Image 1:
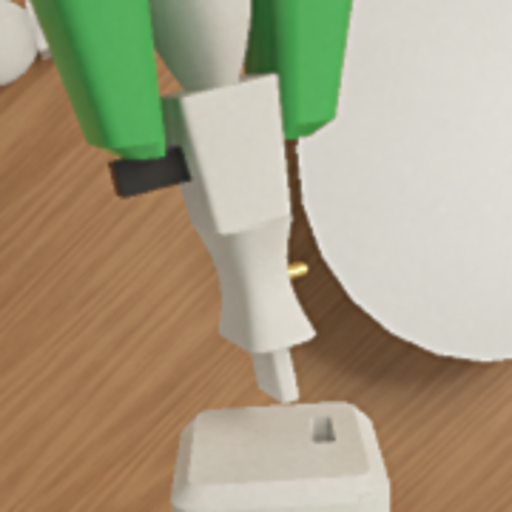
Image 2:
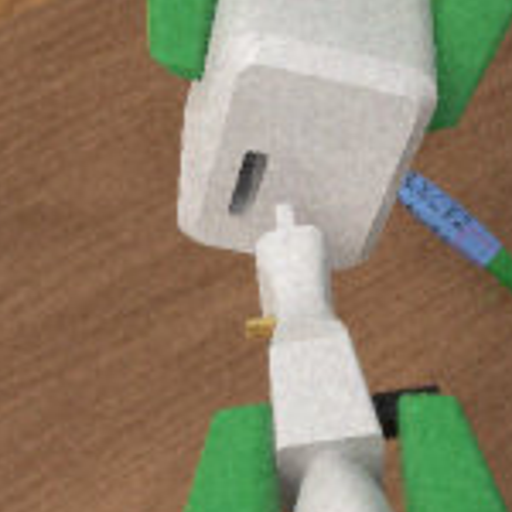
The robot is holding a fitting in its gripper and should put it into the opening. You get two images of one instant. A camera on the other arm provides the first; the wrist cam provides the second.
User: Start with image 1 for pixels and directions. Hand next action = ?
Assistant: Tilt the fitting's back end 9° right, pivoting on its leading end. Roll it 18° clockwise, as seen from its back end. Move the fitting 4.1 mm right and 1.4 mm to the near side. Then guide it straight in.
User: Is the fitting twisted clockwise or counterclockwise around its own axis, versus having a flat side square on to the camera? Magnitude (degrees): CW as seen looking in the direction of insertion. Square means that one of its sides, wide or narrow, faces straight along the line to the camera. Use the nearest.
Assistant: counterclockwise, 16°
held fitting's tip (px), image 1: (278, 393)
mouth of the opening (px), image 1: (321, 429)
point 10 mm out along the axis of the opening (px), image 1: (317, 327)
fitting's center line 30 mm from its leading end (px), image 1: (205, 60)
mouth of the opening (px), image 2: (248, 184)
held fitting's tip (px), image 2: (285, 231)
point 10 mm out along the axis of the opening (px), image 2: (245, 263)
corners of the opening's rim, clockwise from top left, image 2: (246, 149), (270, 154), (249, 218), (226, 213)
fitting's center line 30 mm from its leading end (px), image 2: (336, 498)
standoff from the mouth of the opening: 3.4 mm
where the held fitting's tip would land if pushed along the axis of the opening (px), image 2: (286, 205)
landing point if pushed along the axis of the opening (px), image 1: (280, 426)
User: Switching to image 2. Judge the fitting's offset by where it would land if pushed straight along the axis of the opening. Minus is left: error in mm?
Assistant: 3.7 mm
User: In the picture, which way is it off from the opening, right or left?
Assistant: right
